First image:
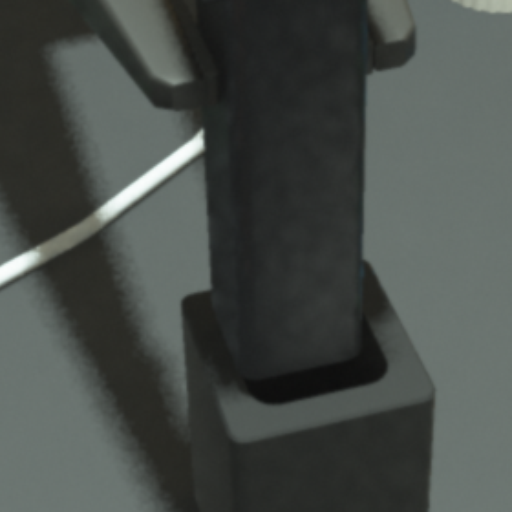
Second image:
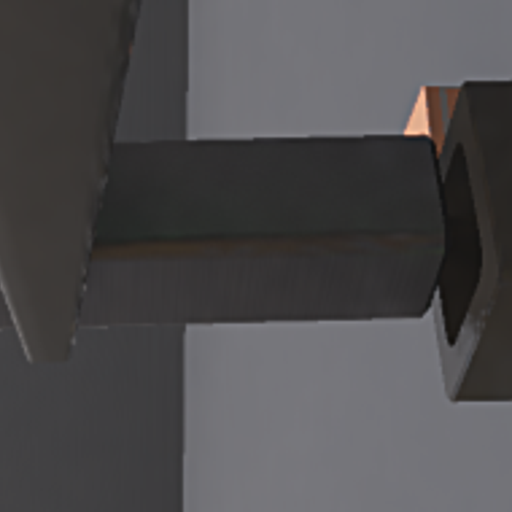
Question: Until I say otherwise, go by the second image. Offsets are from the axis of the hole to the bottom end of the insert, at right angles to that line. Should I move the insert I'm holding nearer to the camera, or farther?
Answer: I should move it nearer.

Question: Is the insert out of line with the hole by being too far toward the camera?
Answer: No

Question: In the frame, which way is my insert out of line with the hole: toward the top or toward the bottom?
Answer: top

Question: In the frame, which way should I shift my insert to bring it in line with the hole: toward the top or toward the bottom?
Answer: bottom

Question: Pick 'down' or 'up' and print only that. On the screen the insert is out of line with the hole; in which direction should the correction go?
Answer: down
